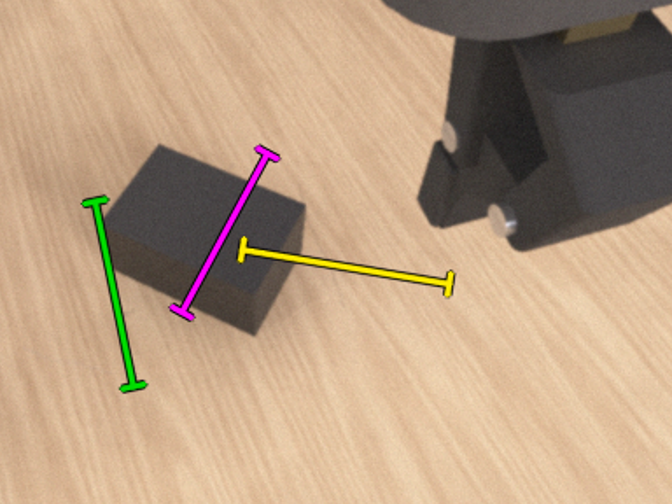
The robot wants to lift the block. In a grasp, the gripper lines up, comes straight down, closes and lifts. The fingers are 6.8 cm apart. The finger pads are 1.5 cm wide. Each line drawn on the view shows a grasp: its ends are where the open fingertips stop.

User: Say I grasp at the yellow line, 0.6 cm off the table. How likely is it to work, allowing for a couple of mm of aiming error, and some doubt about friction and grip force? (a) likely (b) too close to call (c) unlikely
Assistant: c
